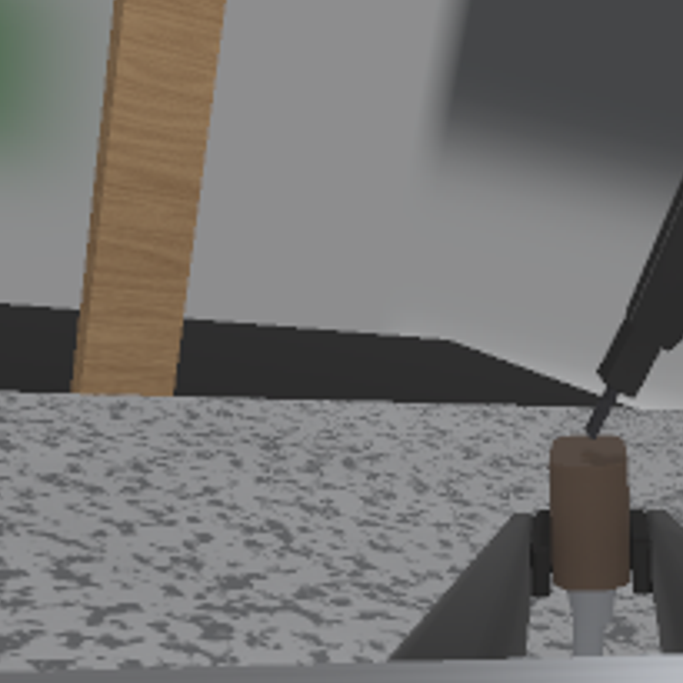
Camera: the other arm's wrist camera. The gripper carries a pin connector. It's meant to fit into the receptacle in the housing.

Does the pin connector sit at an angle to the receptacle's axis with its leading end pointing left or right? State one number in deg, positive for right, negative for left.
-29

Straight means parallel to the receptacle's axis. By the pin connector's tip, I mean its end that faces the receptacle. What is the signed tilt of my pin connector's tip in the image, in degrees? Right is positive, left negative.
-29°

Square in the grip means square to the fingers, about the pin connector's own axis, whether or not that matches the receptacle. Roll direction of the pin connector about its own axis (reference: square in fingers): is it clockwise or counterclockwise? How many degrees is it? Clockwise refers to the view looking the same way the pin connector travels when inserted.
Unclear from this view: somewhere between 2 deg counterclockwise and 47 deg counterclockwise. A closer look or another angle would help.

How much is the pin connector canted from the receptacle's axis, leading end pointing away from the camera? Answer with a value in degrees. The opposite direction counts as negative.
-1

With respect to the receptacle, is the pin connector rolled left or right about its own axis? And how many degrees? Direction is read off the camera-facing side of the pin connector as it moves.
Can't tell exactly from this view: somewhere between 28 deg left and 17 deg right. A closer look or another angle would help.

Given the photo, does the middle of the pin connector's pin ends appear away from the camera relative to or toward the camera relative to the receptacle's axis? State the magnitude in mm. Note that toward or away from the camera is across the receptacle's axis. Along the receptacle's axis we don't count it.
Hard to tell from this view: probably between 1.0 mm away and 11.0 mm away. I'd look again from closer, or from another side.

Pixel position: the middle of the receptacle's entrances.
(588, 457)

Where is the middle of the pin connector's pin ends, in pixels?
(589, 435)

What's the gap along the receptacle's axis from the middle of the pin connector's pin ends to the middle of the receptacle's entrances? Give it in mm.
1.9 mm

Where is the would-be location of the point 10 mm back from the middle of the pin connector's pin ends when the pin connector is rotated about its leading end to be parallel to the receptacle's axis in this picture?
(587, 358)
